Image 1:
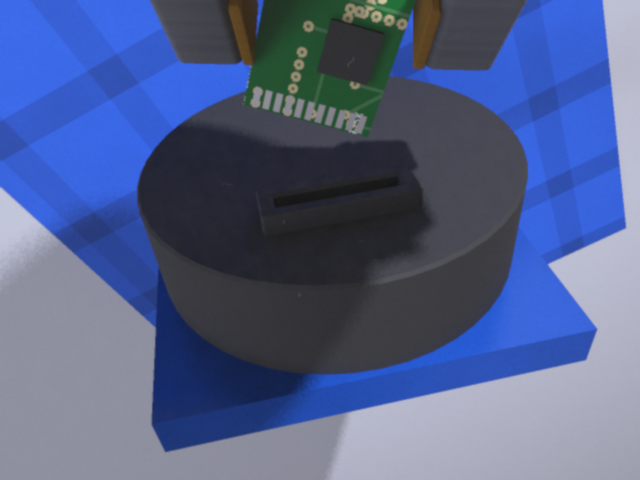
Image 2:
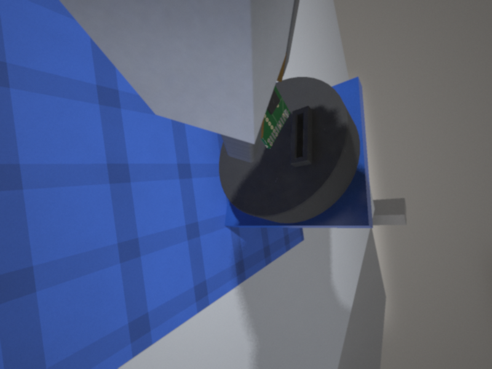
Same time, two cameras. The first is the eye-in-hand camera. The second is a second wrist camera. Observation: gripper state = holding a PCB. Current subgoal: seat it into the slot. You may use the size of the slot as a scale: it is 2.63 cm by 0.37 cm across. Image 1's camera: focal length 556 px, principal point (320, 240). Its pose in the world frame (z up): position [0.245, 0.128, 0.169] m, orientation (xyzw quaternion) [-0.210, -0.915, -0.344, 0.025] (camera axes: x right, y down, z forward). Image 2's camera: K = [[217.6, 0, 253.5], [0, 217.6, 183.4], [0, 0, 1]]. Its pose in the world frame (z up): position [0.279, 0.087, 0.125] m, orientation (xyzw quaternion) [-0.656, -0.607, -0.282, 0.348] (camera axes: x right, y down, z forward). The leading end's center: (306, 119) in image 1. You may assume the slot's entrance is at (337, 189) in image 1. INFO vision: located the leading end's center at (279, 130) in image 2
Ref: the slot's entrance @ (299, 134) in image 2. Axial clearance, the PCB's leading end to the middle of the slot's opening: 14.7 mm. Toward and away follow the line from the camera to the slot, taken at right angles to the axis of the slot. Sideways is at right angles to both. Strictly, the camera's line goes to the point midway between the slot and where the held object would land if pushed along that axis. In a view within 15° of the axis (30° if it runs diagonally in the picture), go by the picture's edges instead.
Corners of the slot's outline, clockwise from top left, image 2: (296, 114), (303, 111), (302, 156), (295, 157)
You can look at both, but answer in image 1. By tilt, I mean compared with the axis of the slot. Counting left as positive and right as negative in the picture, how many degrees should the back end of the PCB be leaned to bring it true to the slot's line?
19.7°
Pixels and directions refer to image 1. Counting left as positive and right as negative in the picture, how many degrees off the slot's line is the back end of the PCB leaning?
-19.7°
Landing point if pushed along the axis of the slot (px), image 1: (313, 184)
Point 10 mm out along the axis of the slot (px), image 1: (334, 146)
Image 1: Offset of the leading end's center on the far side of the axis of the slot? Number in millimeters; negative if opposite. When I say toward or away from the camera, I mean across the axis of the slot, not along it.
2.5
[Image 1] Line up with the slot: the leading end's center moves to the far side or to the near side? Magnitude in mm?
Near side, 2.5 mm
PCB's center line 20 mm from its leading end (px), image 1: (335, 12)
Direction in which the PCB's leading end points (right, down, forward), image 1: [-0.26, 0.77, 0.58]
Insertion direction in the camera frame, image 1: [0.08, 0.76, 0.64]
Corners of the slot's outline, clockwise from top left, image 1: (272, 195), (397, 173), (403, 182), (274, 206)
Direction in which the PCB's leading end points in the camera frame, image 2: [0.53, 0.59, 0.61]
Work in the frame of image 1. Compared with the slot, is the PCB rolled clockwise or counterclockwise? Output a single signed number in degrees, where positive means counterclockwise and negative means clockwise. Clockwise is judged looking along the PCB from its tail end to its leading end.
-12.9
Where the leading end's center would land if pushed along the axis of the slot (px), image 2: (293, 143)
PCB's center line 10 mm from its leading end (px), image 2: (269, 114)
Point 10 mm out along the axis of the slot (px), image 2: (290, 125)
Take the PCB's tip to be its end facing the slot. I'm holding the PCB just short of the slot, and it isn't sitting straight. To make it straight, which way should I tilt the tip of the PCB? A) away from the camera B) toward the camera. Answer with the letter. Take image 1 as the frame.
A
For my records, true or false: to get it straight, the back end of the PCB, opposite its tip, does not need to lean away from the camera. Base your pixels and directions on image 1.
True
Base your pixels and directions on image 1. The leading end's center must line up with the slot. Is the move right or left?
Right
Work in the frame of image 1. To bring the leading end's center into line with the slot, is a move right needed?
Yes
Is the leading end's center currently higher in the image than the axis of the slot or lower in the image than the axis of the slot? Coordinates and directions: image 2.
Lower
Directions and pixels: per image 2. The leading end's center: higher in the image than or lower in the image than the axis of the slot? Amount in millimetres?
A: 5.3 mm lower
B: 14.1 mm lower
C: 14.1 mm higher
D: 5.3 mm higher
A
